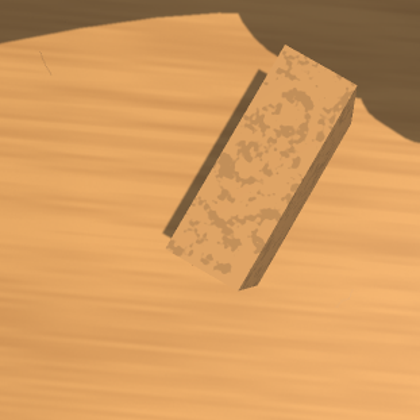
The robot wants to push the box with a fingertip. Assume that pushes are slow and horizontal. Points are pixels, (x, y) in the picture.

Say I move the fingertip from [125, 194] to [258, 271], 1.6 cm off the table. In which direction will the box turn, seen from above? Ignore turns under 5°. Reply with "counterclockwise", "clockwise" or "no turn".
counterclockwise

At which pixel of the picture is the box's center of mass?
[269, 178]

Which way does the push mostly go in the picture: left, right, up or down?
right
